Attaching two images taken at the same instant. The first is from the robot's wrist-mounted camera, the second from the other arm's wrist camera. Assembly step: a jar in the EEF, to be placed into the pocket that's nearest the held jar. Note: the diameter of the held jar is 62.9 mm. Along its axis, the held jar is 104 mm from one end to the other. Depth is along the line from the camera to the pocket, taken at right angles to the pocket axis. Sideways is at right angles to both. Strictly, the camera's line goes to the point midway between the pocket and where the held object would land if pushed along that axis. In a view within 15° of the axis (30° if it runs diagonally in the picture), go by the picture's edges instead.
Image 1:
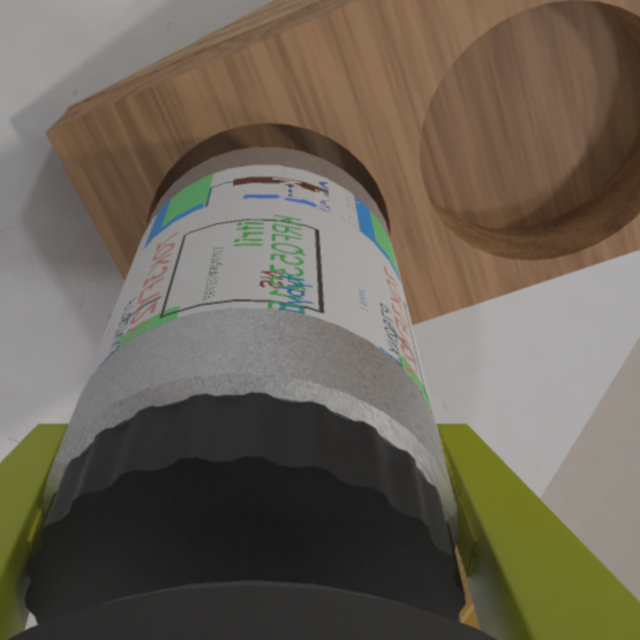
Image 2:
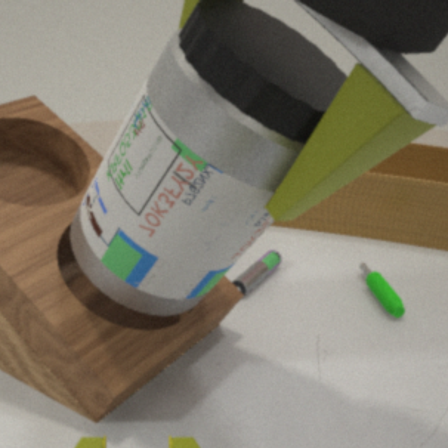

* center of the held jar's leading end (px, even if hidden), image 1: [267, 263]
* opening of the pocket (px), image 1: [268, 244]
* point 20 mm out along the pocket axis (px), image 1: [268, 277]
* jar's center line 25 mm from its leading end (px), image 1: [263, 314]
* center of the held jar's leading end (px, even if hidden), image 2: [141, 253]
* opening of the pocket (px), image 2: [130, 265]
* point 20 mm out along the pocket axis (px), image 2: [147, 235]
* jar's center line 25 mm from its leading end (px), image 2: [168, 214]
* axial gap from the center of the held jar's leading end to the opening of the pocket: 8 mm
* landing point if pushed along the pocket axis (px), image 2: [134, 265]
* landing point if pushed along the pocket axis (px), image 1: [266, 249]
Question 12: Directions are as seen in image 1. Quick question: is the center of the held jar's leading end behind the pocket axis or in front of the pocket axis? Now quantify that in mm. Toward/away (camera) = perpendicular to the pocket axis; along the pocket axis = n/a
1 mm behind
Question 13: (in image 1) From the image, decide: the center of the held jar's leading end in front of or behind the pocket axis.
behind
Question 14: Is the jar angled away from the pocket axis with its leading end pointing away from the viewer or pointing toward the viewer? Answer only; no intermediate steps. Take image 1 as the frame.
toward
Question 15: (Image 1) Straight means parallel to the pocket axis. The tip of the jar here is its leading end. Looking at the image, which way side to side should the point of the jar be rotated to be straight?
Left
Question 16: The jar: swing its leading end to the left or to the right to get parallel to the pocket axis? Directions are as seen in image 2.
right
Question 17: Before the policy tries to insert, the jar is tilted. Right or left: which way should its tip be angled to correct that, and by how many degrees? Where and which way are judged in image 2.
Right, 4 degrees
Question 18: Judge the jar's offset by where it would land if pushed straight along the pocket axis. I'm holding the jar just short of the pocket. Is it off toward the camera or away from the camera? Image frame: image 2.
It's off away from the camera.
